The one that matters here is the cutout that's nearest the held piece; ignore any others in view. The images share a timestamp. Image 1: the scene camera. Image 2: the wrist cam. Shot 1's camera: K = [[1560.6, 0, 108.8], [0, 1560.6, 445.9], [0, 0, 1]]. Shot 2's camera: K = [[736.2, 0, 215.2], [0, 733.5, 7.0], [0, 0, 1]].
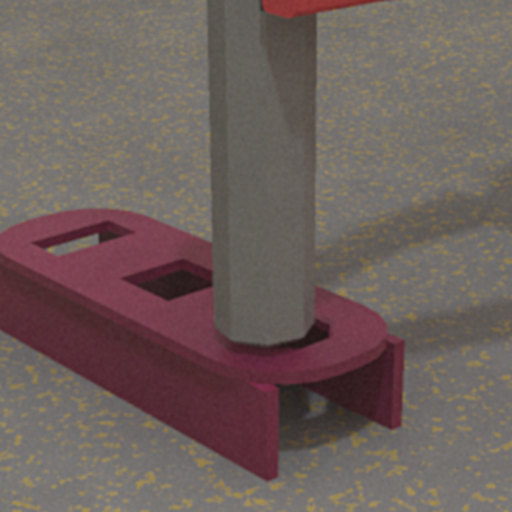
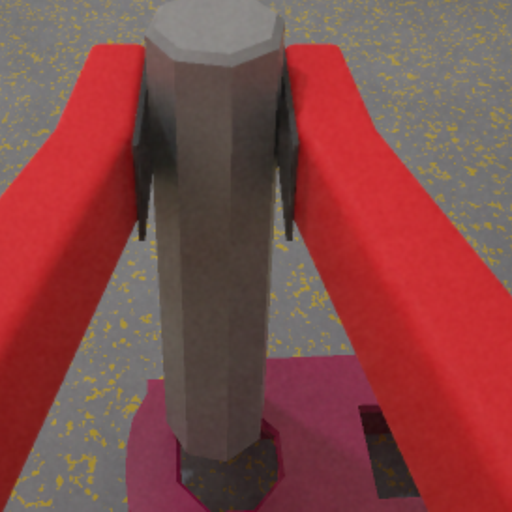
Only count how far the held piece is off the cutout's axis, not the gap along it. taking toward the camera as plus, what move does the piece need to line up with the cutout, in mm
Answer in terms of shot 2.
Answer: +7.0 mm
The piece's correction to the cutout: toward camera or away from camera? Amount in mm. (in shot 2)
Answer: Toward camera, 7.0 mm.
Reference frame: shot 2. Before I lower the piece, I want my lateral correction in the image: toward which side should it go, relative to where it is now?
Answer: The right.
